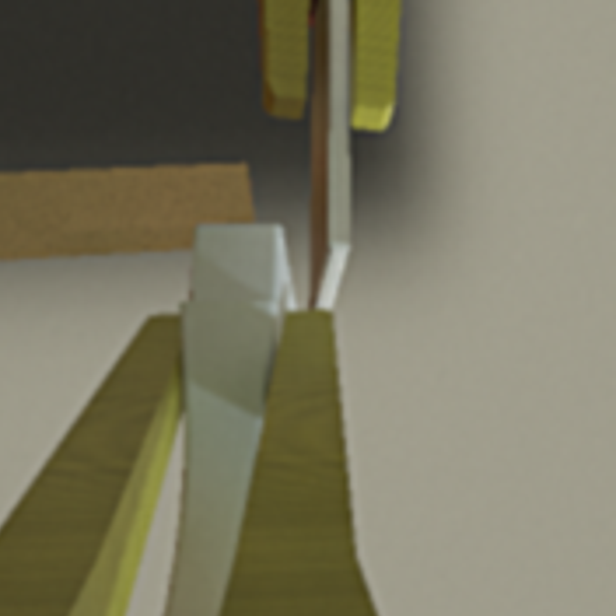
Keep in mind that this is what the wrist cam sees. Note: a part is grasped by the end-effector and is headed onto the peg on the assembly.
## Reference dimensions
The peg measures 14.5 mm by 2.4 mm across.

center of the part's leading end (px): [247, 267]
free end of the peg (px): [328, 285]
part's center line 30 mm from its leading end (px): [233, 531]
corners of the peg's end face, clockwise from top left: [333, 249], [343, 251], [323, 318], [314, 317]
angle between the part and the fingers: 45 deg
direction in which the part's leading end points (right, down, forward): [0.00, -0.89, 0.45]
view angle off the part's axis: 64 deg
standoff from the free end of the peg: 7.5 mm
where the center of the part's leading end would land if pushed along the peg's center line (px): [250, 216]
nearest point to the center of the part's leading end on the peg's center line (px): [328, 335]
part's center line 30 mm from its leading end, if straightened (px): [235, 505]
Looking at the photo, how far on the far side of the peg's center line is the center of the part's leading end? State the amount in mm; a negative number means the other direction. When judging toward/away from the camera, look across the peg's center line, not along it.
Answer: -12.1
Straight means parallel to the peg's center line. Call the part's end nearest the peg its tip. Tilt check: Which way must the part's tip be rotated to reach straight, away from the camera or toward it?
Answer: The tip must be rotated 13° away from the camera.
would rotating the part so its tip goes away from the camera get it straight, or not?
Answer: yes
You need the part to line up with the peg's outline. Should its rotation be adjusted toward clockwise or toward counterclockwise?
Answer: It should be adjusted toward clockwise.
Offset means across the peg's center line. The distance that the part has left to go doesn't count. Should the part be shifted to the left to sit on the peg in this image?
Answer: No
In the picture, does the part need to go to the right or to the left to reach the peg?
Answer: It needs to go to the right.
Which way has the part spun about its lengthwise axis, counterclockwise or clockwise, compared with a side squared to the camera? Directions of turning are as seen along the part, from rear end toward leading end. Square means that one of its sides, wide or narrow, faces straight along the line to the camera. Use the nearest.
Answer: counterclockwise
